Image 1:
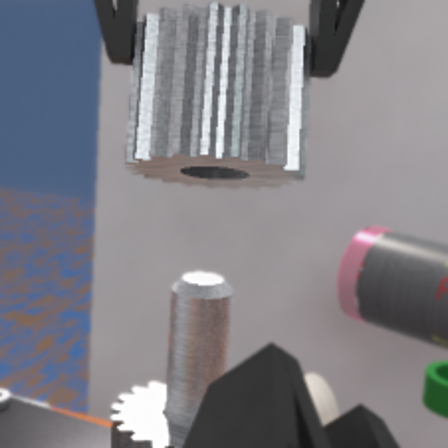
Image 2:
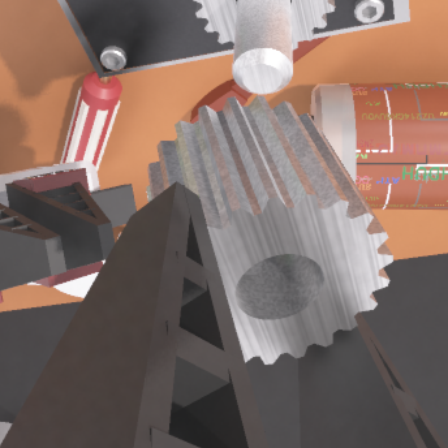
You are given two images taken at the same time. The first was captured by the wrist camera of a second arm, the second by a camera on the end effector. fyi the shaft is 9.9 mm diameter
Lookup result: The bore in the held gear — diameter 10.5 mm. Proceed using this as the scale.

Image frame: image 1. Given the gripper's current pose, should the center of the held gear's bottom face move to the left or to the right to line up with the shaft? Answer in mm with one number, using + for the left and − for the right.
0.7
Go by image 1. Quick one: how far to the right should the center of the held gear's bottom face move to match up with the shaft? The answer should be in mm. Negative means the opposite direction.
-0.7
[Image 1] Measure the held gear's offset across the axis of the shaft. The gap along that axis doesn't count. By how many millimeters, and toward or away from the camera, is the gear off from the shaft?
4.6 mm toward the camera.
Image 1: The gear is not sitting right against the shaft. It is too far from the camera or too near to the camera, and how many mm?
Too near to the camera, by 4.6 mm.
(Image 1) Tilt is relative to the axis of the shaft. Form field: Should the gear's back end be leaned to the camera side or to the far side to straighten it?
The back end should be leaned 20° to the camera side.
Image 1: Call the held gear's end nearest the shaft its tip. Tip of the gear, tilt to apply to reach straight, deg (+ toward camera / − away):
-20°
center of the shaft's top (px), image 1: (203, 278)
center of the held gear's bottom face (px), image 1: (214, 173)
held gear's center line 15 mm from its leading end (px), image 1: (220, 76)
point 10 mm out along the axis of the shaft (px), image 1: (207, 217)
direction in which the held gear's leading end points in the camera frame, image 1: [-0.06, 0.99, -0.15]
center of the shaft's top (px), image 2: (262, 79)
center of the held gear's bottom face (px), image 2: (239, 177)
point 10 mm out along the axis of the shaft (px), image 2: (261, 122)
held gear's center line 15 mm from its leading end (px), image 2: (265, 249)
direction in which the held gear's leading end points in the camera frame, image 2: [-0.15, -0.51, 0.85]
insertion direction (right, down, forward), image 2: [0.09, -0.70, 0.71]
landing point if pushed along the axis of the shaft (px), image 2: (243, 94)
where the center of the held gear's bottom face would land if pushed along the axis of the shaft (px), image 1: (207, 287)
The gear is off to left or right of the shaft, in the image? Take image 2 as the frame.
Left
